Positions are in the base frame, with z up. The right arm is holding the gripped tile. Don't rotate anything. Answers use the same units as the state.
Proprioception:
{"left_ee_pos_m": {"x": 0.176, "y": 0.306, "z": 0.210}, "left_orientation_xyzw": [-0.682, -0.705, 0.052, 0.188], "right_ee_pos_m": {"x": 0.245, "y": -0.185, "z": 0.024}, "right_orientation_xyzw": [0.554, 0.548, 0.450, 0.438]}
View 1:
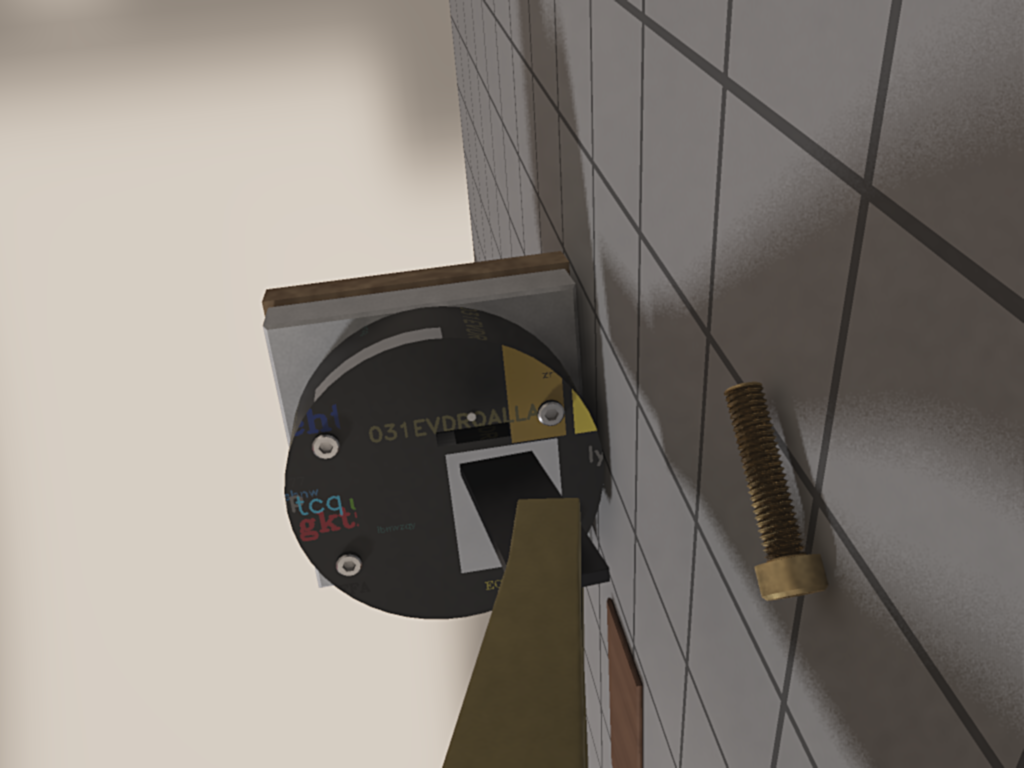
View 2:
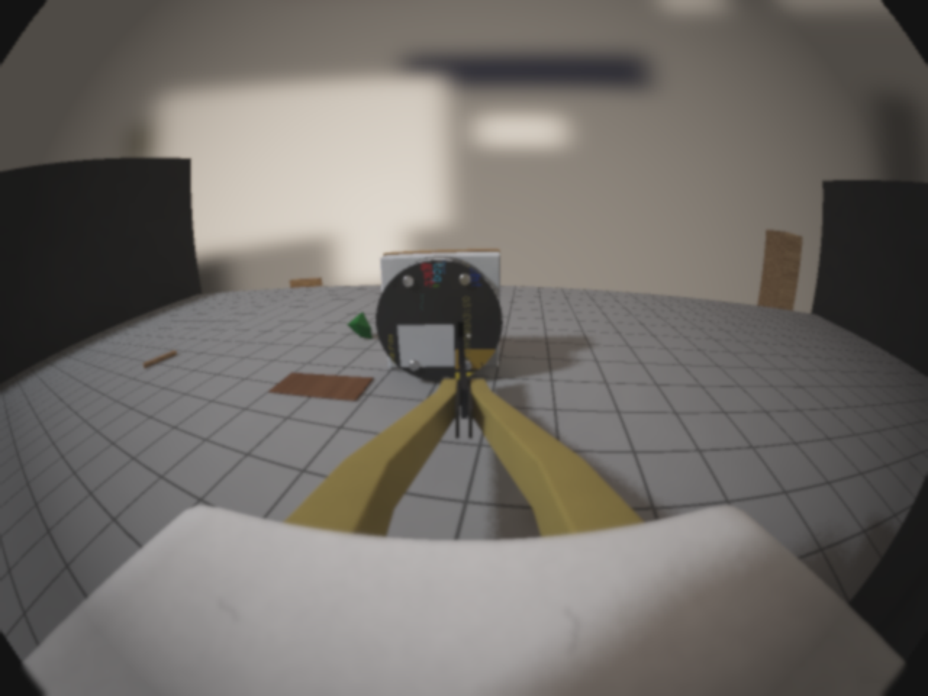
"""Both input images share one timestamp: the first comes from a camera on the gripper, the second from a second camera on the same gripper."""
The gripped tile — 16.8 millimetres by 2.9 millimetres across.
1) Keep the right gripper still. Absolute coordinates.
{"x": 0.245, "y": -0.185, "z": 0.024}
